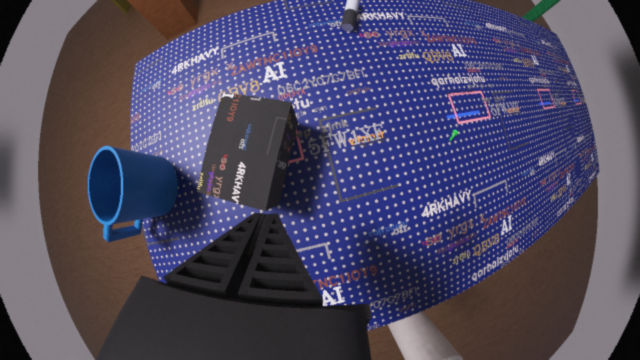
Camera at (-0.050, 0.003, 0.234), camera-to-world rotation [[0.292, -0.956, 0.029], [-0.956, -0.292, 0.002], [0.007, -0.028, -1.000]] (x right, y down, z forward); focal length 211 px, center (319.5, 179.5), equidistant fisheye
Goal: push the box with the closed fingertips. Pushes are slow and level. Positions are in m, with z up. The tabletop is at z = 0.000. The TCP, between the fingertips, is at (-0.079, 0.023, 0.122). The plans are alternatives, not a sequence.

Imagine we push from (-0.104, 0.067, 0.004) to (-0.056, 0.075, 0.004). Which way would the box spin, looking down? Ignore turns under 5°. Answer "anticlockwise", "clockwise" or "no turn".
no turn

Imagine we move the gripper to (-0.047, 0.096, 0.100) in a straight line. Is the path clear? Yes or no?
Yes
